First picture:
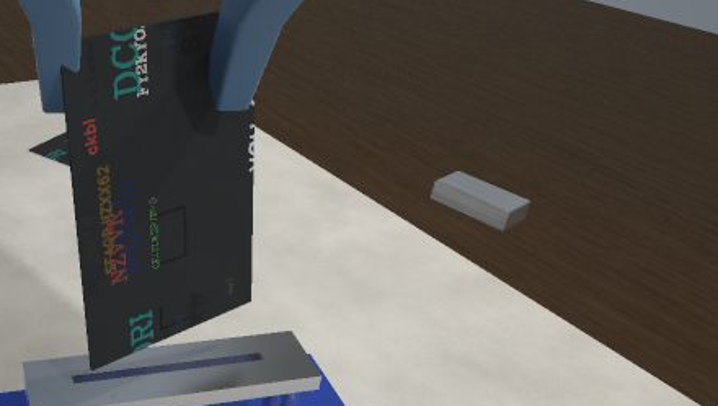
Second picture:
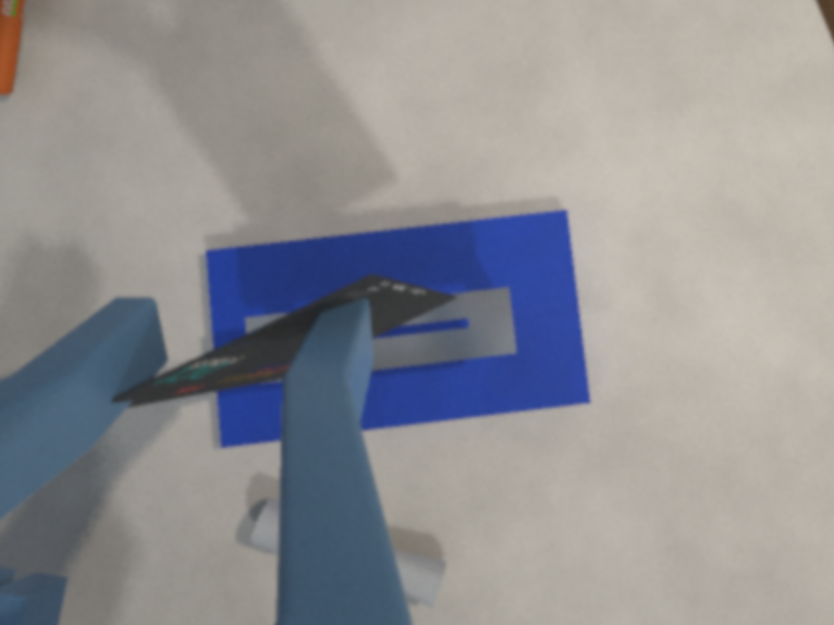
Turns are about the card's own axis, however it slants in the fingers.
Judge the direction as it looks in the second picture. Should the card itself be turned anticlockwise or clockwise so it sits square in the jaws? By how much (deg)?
clockwise, 25 degrees

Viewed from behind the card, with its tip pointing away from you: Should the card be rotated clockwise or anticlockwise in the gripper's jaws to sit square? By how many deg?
clockwise, 25 degrees

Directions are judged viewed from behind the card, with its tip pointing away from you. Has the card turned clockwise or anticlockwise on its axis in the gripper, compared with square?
anticlockwise
